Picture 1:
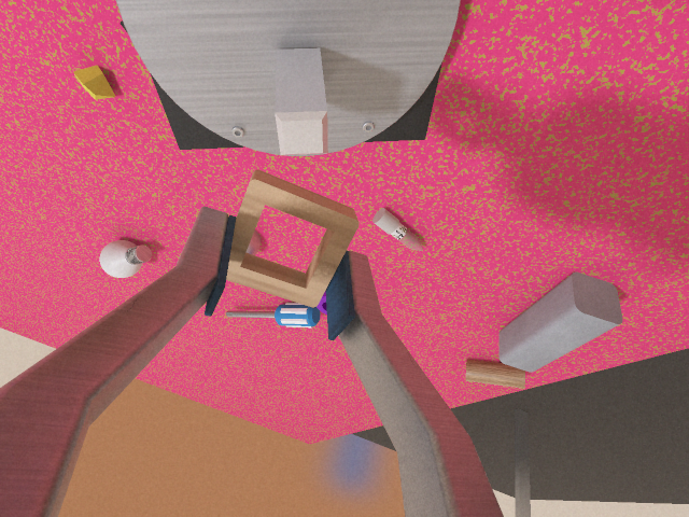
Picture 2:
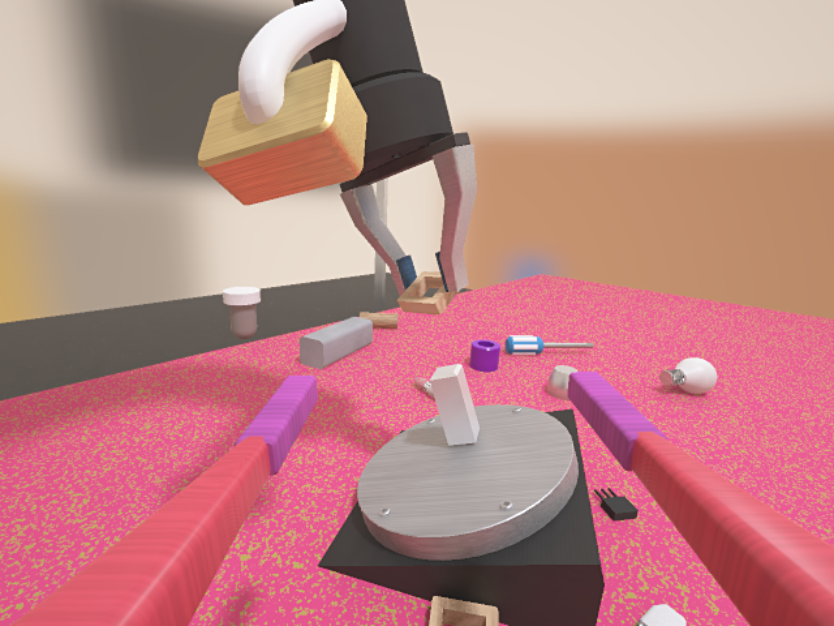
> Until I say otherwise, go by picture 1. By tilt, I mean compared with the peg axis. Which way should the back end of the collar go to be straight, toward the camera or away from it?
Away from the camera, by 24.6°.

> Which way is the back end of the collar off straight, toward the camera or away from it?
Toward the camera, by 24.6°.

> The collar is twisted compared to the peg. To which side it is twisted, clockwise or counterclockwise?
Clockwise

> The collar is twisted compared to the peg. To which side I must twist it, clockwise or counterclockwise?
Counterclockwise

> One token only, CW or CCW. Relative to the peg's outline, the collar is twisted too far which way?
CW

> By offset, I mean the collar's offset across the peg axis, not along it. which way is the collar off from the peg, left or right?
left

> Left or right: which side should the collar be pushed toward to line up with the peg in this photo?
right

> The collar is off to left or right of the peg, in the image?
Left

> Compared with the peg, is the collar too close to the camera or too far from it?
Too close

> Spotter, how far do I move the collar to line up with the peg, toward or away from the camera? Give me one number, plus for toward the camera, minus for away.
-0.9 mm
